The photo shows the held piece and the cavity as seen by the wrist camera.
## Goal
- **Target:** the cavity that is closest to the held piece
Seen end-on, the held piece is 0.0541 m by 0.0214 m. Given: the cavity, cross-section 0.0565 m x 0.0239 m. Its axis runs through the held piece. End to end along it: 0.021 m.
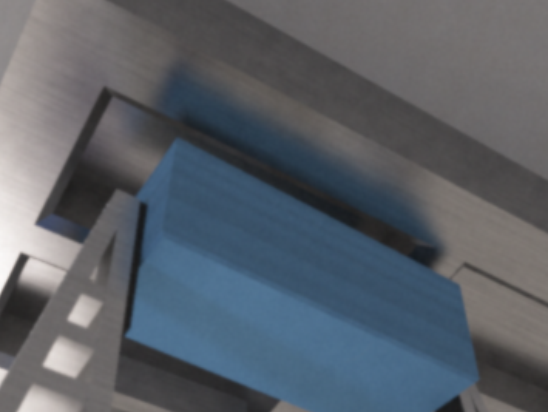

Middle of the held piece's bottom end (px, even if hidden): (290, 255)
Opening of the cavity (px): (240, 236)
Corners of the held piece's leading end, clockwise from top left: (179, 139), (454, 282), (378, 346), (118, 225)
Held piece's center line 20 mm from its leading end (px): (290, 350)
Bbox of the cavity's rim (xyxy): [50, 102, 420, 341]
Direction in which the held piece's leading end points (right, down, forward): [0.03, -0.71, 0.70]
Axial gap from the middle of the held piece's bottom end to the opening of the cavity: 0.0026 m
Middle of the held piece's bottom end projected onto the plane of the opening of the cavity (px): (289, 245)
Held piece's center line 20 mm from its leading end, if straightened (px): (301, 339)
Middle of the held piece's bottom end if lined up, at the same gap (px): (240, 246)
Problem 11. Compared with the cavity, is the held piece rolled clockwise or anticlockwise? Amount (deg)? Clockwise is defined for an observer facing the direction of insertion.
Clockwise, 2 deg
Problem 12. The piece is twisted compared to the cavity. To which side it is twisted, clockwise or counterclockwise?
Clockwise
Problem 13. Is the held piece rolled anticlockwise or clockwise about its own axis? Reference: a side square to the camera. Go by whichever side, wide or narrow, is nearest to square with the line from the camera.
Clockwise
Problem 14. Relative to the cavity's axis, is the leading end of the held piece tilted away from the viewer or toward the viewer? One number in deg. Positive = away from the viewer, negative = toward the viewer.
-6
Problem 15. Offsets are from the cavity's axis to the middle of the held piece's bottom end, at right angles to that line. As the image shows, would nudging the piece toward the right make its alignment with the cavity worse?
Yes
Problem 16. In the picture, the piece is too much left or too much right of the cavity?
Too much right
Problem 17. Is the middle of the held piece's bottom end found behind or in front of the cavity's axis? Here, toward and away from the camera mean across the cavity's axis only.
Behind
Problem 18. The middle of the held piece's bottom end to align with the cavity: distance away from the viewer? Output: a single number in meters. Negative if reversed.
-0.0027
